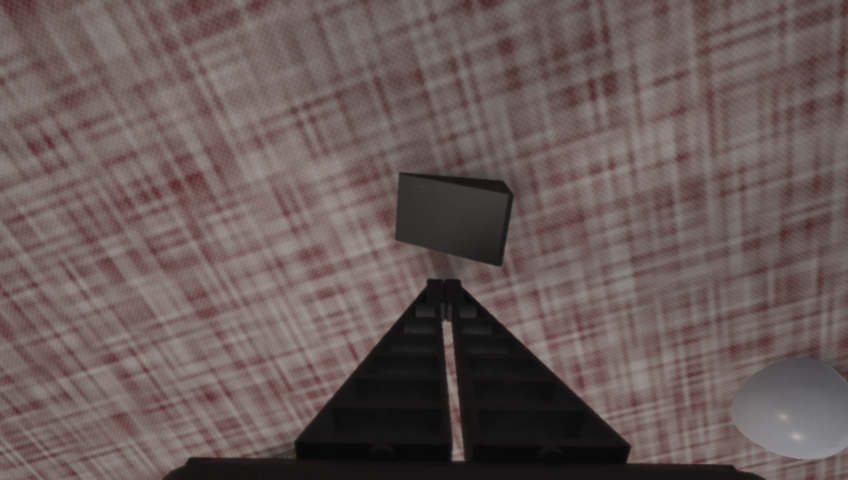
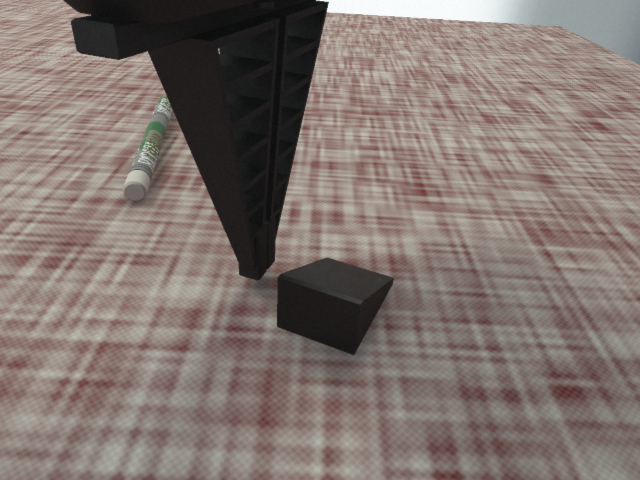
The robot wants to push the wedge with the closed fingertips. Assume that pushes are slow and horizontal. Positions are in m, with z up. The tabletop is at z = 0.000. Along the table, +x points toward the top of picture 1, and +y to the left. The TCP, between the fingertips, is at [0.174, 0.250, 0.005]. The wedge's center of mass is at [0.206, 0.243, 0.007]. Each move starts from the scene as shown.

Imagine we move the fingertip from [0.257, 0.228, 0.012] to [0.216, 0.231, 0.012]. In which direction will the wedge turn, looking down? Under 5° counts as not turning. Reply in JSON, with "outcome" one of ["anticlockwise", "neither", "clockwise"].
{"outcome": "clockwise"}

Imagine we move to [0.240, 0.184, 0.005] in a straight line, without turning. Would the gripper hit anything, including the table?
Yes

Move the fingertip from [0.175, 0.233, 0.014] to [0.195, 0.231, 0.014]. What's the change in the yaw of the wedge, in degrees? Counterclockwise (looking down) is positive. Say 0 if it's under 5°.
12

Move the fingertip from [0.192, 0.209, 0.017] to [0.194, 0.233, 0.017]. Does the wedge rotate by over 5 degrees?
Yes

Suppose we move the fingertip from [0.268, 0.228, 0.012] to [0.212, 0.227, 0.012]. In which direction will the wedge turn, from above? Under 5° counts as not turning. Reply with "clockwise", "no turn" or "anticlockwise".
clockwise
